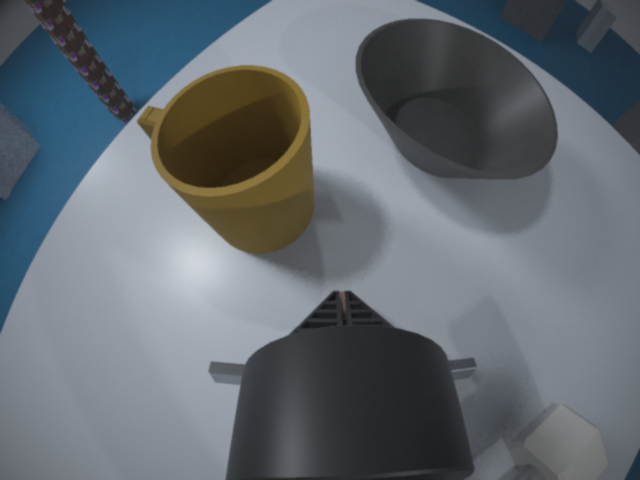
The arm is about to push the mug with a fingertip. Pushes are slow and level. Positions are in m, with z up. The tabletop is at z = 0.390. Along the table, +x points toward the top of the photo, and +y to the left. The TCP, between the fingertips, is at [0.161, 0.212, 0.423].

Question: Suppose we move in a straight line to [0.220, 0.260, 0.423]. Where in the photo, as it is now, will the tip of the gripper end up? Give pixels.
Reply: [256, 191]

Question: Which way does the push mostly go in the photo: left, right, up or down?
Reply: up

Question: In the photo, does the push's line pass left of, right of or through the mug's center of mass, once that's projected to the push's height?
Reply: Through it

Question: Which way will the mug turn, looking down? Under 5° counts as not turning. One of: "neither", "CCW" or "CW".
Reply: neither

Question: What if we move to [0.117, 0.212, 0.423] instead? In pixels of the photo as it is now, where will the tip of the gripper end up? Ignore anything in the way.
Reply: [342, 379]

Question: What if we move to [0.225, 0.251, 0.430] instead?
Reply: [269, 179]

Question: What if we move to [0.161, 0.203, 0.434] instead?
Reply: [361, 292]
